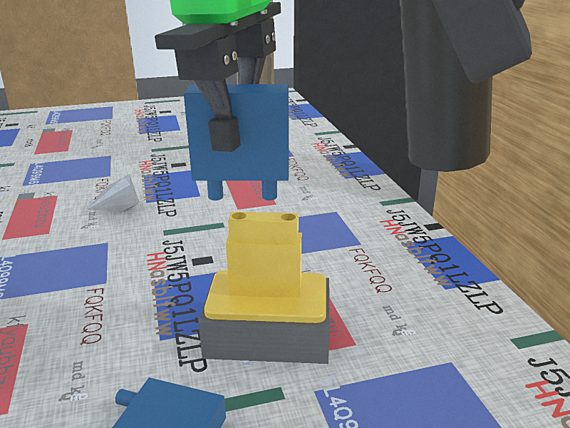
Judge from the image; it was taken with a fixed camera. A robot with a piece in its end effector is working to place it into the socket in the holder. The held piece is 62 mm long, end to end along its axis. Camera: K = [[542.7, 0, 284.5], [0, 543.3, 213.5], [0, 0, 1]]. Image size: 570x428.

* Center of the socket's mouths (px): [263, 216]
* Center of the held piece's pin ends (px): [242, 197]
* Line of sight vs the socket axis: 61.9 degrees
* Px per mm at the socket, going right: 1.6
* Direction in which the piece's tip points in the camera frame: [0.01, 0.88, 0.47]
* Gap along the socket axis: 22.1 mm
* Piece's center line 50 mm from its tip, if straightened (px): [238, 111]
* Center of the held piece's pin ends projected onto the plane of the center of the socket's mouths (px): [244, 231]
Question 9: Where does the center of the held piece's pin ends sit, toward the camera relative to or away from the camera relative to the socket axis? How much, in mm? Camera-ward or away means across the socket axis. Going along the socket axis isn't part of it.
Toward, 17.9 mm
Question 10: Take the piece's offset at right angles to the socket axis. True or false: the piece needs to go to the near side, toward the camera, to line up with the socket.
False
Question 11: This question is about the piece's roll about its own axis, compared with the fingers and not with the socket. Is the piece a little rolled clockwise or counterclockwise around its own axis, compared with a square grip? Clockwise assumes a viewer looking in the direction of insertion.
Counterclockwise
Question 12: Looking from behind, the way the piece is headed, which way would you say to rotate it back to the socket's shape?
Clockwise.
